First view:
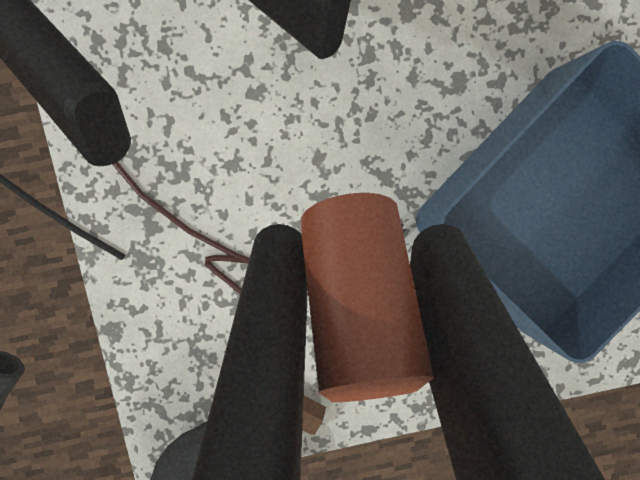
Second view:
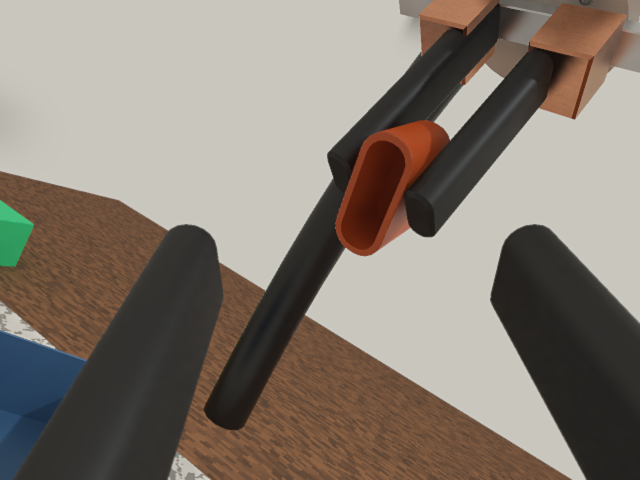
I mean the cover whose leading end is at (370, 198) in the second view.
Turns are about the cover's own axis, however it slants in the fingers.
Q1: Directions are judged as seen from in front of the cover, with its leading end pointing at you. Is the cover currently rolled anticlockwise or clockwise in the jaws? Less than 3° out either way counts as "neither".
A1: Clockwise
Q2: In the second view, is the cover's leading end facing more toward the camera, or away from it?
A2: Toward
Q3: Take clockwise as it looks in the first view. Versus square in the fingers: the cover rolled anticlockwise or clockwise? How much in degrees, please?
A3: Anticlockwise, 6°
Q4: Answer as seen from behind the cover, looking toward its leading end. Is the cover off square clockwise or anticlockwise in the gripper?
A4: Anticlockwise
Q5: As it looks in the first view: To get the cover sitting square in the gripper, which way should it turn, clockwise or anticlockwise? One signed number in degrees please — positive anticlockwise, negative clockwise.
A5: -6
